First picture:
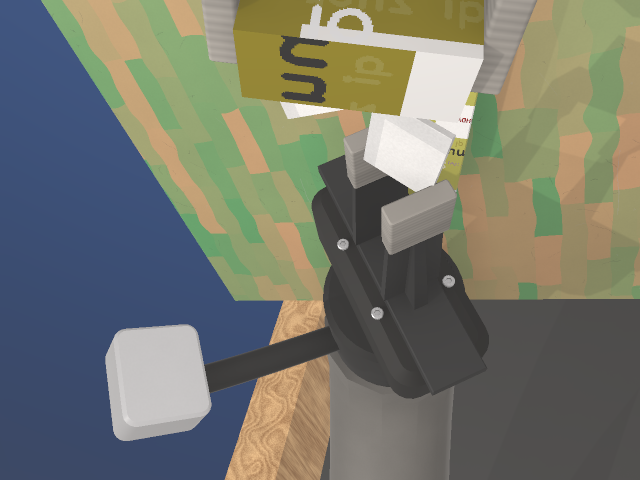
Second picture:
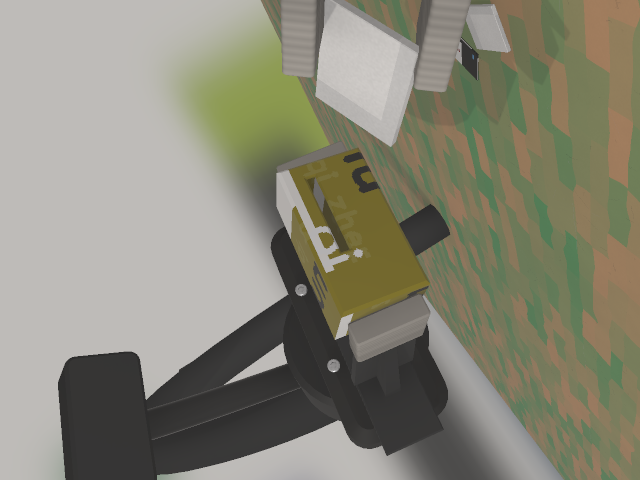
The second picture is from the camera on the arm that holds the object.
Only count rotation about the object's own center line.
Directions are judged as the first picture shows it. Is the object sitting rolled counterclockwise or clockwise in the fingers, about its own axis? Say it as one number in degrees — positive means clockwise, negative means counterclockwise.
-31
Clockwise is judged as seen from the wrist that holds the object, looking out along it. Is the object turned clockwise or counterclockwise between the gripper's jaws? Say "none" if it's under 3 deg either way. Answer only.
clockwise
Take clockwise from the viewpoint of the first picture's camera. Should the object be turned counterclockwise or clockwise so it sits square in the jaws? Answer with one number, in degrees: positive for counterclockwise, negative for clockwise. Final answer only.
-31
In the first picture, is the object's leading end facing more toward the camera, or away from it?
toward
